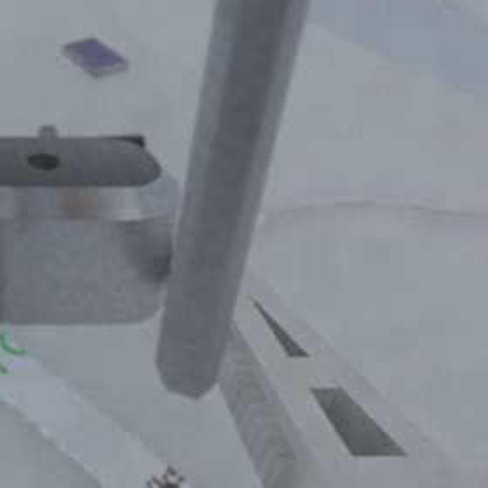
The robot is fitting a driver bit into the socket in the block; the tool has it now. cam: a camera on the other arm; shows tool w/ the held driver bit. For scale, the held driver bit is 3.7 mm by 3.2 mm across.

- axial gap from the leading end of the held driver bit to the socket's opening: 2.5 mm
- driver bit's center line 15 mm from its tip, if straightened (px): [221, 168]
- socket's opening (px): [44, 161]
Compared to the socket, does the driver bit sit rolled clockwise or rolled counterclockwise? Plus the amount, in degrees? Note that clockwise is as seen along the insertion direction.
4° counterclockwise
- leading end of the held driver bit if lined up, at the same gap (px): [45, 141]
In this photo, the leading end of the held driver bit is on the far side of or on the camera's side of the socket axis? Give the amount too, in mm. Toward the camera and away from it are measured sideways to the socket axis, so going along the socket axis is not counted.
30.4 mm to the camera's side
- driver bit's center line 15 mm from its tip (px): [222, 191]
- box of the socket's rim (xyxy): [26, 152, 61, 170]
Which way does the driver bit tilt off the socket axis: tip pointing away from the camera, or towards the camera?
away
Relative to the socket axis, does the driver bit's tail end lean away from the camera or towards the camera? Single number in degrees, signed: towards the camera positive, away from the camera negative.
9
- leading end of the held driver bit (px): [184, 376]
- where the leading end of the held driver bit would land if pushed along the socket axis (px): [178, 406]
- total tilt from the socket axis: 9°
